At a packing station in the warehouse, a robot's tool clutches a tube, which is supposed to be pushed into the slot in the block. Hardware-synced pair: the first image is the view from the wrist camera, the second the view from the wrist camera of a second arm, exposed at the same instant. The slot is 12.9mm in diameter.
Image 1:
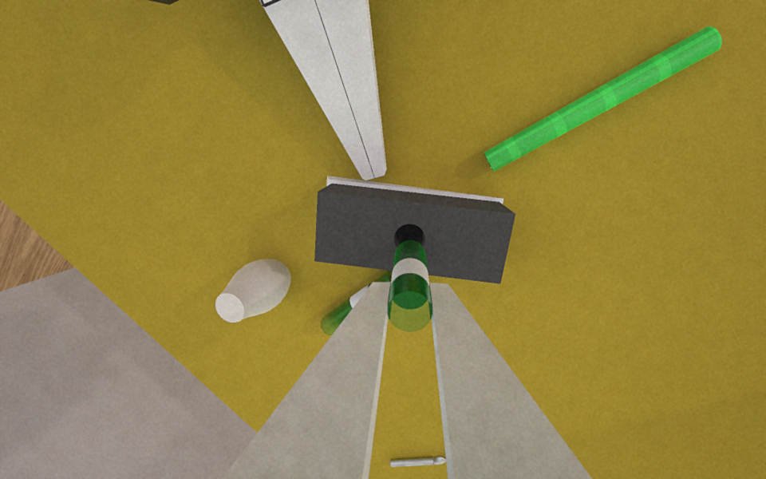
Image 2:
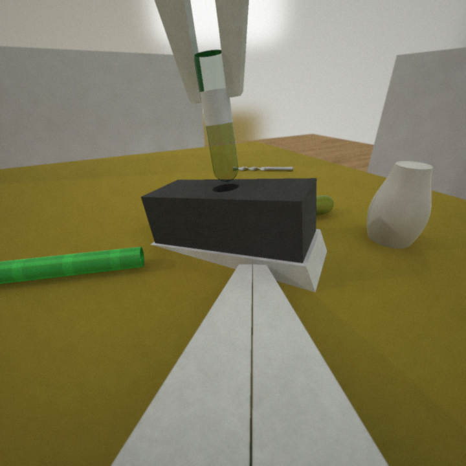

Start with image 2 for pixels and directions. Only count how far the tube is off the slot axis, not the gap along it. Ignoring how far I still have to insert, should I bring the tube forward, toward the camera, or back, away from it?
I should bring it forward.
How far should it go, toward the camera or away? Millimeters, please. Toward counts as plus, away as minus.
+4.3 mm
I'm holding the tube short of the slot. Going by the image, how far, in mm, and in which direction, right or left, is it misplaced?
1.5 mm, right
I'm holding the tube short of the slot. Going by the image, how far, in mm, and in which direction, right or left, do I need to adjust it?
1.5 mm, left
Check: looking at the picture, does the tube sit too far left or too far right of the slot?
Too far right
